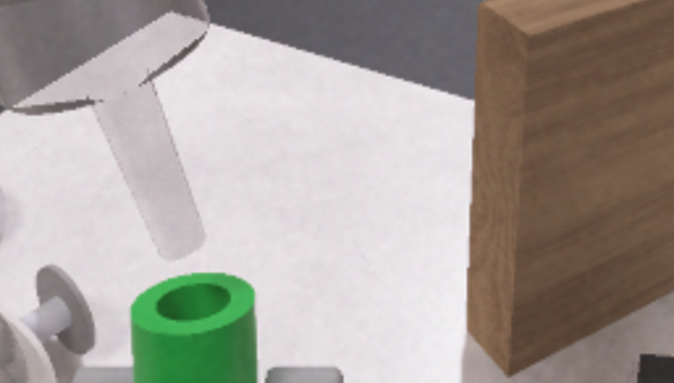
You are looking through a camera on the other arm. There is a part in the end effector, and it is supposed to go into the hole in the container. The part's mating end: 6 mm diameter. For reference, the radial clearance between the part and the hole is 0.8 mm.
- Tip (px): (182, 244)
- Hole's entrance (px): (193, 301)
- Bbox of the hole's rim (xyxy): [155, 283, 231, 321]
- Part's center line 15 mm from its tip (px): (132, 117)
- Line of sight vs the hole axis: 62°
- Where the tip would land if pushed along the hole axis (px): (185, 311)
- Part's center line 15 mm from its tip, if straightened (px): (176, 99)

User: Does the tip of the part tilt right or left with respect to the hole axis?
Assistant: Right

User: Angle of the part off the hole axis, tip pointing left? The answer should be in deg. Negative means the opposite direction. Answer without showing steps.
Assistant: -16

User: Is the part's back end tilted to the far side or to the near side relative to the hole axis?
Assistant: Near side

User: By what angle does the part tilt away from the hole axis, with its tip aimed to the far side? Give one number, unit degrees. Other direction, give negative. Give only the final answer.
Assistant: 8

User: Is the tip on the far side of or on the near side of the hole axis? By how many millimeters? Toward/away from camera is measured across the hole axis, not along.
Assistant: Near side, 1.7 mm

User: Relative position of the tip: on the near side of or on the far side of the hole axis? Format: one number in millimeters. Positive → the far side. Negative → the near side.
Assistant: -1.7
